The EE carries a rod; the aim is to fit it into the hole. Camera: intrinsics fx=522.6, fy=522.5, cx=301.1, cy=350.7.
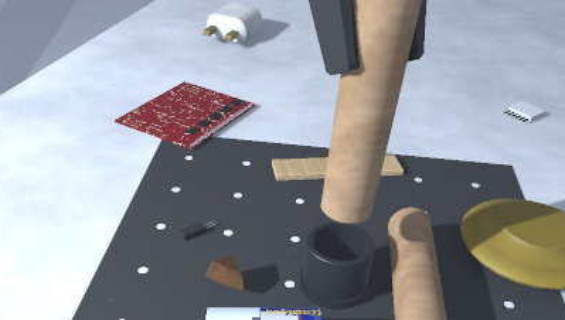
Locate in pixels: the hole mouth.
(340, 242)
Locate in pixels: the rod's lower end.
(345, 211)
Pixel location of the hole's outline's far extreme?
(342, 225)
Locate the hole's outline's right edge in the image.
(368, 246)
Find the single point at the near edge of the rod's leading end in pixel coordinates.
(343, 223)
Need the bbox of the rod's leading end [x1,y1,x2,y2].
[324, 200, 366, 224]
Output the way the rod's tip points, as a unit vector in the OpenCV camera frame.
[-0.11, 0.67, 0.74]
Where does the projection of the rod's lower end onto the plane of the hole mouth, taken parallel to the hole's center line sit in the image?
(341, 242)
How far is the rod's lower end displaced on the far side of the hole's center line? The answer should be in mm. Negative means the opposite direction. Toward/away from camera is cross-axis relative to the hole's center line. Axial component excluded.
0.2
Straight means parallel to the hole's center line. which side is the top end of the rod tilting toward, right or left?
right
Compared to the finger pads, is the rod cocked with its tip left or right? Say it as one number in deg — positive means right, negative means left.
-3
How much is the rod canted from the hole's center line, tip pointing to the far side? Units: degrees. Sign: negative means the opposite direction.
-1
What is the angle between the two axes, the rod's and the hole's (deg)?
3
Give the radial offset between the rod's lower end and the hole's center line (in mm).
0.3
